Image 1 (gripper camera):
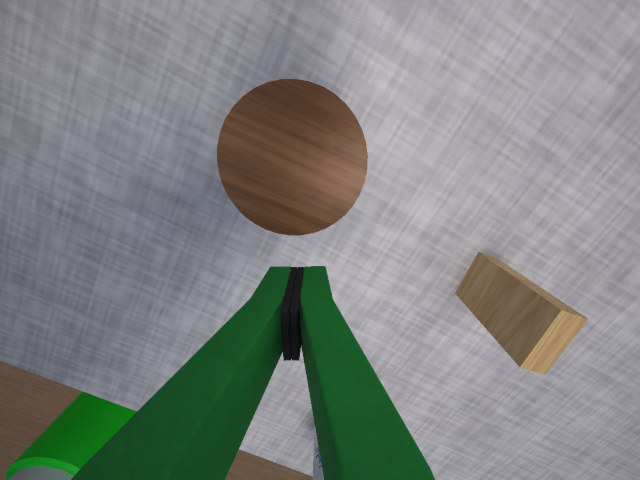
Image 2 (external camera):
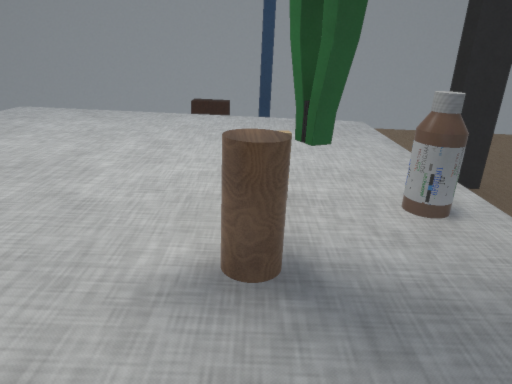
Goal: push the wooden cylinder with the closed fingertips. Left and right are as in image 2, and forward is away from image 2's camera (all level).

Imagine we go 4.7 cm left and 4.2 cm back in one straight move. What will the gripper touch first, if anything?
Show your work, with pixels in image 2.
Path of the gripper's tip: (312, 142) to (248, 153)
Height above the table: 9.4 cm to 9.4 cm
After 1.6 cm, a finger hits the wooden cylinder at (286, 133).
Answer: The wooden cylinder
